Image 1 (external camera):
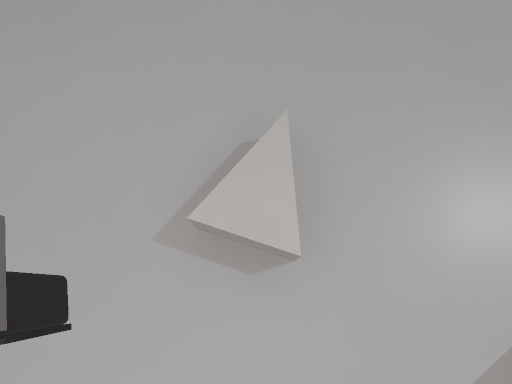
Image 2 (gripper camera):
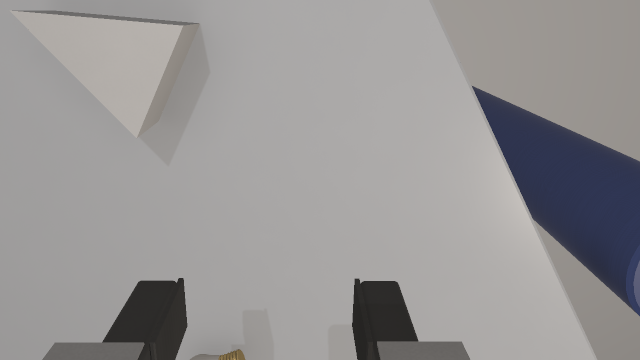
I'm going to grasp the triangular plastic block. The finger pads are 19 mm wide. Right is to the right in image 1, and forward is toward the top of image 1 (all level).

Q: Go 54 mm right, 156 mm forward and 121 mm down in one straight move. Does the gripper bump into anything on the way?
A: Yes.
